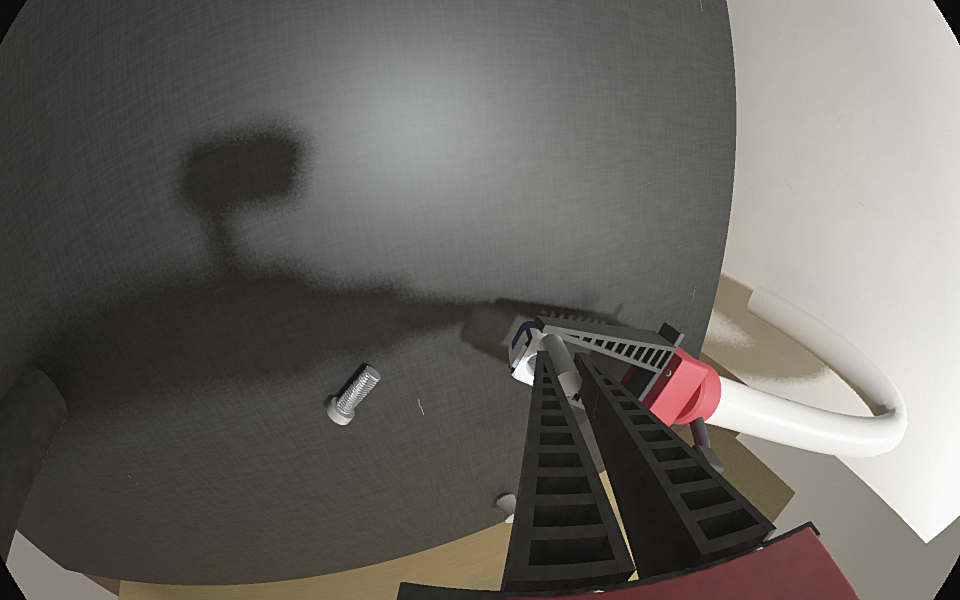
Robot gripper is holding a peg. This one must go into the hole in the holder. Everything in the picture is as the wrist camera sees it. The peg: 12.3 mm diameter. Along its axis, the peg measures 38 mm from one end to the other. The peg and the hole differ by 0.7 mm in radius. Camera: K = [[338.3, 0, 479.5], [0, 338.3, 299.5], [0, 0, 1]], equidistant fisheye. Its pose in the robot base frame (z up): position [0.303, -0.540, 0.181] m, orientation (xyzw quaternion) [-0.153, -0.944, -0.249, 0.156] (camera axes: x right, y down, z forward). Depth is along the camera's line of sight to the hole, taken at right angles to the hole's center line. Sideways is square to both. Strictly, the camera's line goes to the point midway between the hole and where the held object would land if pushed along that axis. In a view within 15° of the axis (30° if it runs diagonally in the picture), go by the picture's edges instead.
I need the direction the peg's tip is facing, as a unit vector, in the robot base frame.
[-0.32, 0.24, -0.92]

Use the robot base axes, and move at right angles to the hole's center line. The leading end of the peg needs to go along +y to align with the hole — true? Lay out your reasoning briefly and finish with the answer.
Move right ≈ -9.6 mm, along [-0.94, -0.14, 0.31]
Move farther from the camera ≈ 10.0 mm, along [-0.04, 0.95, 0.31]
y: -9.6 × -0.14 + 10.0 × 0.95 = 10.8 mm
Answer: Yes

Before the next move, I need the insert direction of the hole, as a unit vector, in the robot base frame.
[-0.34, 0.27, -0.90]

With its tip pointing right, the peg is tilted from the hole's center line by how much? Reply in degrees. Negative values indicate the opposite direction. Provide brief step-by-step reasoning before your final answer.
Tip at (551, 344)
30 mm back along its center line: (563, 374)
If it were straight, that would be at (562, 372)
The difference has a component of 1.2 px right
At about 2.31 px/mm, that's 1.2 / 2.31 = 0.5 mm
Its rear end leans asin(0.5 / 30) = 1° that way, so its tip points left
Answer: -1

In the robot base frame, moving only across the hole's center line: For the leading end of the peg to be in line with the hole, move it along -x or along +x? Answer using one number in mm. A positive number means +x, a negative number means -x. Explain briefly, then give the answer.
Move right ≈ -9.6 mm, along [-0.94, -0.14, 0.31]
Move farther from the camera ≈ 10.0 mm, along [-0.04, 0.95, 0.31]
x: -9.6 × -0.94 + 10.0 × -0.04 = 8.6 mm
Answer: 8.6

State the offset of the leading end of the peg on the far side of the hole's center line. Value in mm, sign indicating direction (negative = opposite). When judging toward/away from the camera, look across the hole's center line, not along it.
-10.0

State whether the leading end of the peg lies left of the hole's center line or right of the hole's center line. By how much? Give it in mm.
Right, 9.6 mm

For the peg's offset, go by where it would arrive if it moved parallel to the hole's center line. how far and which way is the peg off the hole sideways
9.6 mm right
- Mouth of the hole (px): (538, 366)
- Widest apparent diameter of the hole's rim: 26 px
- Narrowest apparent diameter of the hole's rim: 23 px
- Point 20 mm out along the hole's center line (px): (543, 386)
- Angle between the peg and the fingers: 2°
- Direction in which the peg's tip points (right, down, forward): [0.00, -0.31, 0.95]
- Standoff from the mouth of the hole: 0.4 mm
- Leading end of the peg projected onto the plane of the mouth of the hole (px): (550, 344)
